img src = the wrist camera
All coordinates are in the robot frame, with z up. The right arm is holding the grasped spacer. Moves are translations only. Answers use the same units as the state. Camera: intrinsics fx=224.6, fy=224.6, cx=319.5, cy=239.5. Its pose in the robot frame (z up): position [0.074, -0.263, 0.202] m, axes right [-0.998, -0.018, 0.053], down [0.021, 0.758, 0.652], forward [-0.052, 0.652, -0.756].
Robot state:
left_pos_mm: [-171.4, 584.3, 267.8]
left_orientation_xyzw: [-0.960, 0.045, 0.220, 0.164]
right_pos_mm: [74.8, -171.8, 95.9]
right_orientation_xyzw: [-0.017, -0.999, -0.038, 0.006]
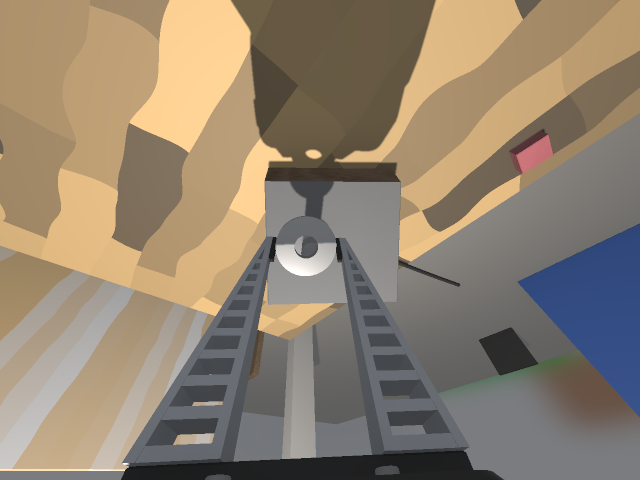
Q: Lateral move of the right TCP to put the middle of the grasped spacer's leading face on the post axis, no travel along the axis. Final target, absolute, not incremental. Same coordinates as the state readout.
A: [71.2, -166.9, 99.3]
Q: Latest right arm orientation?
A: [-0.017, -0.999, -0.038, 0.006]
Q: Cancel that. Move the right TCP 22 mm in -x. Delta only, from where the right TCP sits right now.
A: [-22.0, 0.0, 0.0]
